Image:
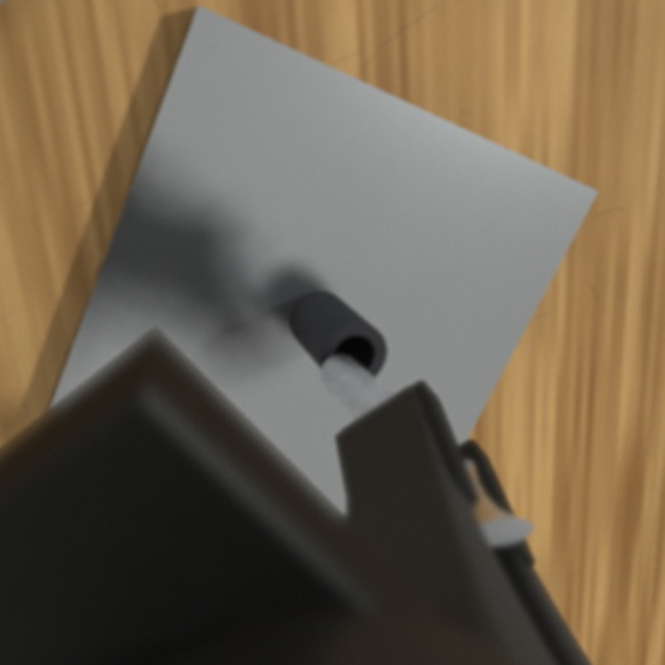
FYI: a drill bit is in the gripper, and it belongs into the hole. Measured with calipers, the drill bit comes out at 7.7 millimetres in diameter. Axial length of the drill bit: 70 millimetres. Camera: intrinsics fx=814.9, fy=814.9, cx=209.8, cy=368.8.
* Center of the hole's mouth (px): [354, 355]
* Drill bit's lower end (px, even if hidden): [338, 372]
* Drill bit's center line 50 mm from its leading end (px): [435, 467]
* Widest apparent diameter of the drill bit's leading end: 31 px
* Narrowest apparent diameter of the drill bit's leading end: 29 px
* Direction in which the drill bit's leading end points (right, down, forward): [-0.12, -0.26, 0.96]
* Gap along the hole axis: 3.0 mm
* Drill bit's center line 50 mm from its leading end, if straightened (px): [449, 496]
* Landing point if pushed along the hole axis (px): [333, 367]

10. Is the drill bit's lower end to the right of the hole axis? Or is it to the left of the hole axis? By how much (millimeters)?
Left, 4.2 mm

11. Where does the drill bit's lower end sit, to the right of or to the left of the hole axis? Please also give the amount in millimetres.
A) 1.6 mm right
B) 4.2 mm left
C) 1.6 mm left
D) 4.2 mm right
B

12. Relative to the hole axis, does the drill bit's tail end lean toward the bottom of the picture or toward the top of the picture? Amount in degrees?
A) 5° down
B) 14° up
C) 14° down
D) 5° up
D

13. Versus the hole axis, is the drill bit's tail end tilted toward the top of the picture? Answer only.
Yes

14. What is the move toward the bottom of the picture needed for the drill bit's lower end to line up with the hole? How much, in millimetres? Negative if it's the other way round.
-2.3

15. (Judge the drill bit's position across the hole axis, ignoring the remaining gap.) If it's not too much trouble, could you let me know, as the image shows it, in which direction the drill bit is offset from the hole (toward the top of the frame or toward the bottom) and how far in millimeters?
Toward the bottom of the frame, 2.3 mm

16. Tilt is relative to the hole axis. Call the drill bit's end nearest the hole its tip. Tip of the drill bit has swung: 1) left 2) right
2

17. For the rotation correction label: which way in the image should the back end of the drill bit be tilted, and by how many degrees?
Right, 3°
